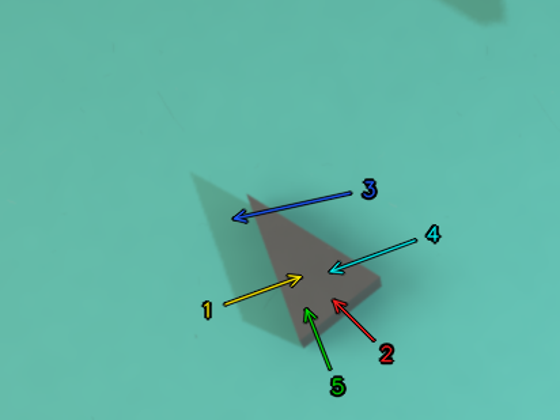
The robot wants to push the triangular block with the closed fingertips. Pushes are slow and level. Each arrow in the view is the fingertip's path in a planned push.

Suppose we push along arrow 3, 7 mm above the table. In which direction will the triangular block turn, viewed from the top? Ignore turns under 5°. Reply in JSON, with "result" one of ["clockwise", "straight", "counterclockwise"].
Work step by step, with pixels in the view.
The push goes from (350, 193) to (234, 218).
In the view, it goes mostly left.
The center of mass is at (310, 274).
The push's line passes above the center of mass.
Pushing left, above the center of mass, turns it counterclockwise.
Answer: {"result": "counterclockwise"}
